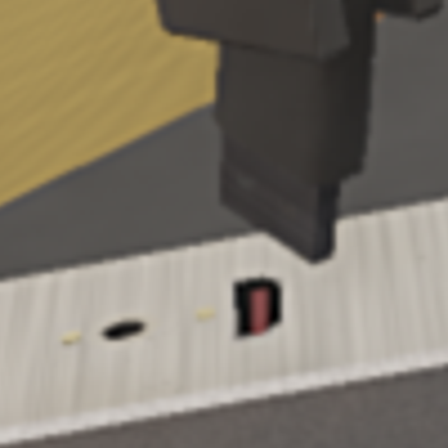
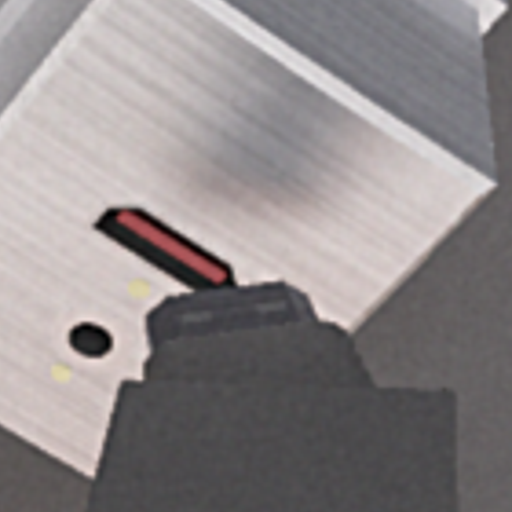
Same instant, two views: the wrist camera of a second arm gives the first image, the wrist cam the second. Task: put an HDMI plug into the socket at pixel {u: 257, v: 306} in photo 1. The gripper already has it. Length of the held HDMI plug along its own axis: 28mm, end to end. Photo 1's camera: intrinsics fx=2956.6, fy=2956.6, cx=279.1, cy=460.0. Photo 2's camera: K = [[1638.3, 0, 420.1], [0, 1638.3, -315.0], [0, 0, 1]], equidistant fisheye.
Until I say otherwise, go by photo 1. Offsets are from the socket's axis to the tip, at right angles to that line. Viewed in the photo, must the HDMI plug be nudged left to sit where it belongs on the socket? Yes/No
Yes

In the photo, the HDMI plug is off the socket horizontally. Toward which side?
The right side

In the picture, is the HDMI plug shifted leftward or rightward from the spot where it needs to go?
It's shifted rightward.

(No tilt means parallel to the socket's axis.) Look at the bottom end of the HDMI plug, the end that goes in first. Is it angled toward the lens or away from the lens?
away

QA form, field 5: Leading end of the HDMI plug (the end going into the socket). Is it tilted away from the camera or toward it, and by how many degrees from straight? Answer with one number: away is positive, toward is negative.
10°

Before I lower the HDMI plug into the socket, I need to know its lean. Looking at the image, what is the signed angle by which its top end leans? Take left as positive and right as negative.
-13°

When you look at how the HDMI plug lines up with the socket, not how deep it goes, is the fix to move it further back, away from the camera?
Yes

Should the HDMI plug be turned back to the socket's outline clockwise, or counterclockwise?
clockwise
